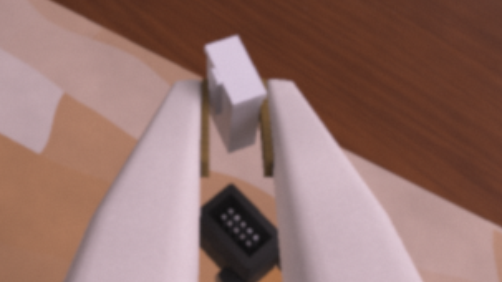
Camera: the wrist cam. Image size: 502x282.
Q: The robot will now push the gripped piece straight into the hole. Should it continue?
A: No. Roll the gripped piece 19° counterclockwise, as seen from its back end. Shift the gripped piece 3.9 mm right and 22.3 mm towards the camera. Then push it straight in.
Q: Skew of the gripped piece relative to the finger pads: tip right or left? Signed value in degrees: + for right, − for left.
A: -1
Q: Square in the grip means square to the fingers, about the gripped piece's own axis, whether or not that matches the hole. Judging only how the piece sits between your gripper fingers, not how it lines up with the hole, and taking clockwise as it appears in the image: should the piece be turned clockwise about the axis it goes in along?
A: Yes
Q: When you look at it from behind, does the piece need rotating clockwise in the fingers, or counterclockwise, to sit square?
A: clockwise
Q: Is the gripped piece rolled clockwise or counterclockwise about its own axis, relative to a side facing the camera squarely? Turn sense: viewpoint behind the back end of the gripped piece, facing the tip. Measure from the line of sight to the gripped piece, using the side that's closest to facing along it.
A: counterclockwise
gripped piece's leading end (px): (230,125)
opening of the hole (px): (240,224)
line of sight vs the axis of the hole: 19°
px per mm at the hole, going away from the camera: 4.4
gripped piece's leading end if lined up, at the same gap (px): (240,220)
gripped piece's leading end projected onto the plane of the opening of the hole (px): (229,131)
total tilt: 1°
